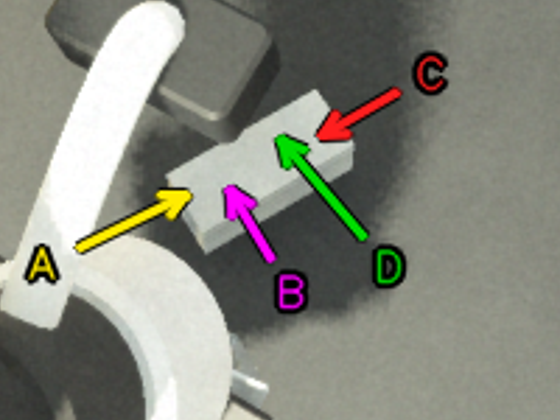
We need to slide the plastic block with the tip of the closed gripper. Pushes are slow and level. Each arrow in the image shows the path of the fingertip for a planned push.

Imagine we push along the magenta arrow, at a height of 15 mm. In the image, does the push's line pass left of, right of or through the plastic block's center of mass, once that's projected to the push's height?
Left of it

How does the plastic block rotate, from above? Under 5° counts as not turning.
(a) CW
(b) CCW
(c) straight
a
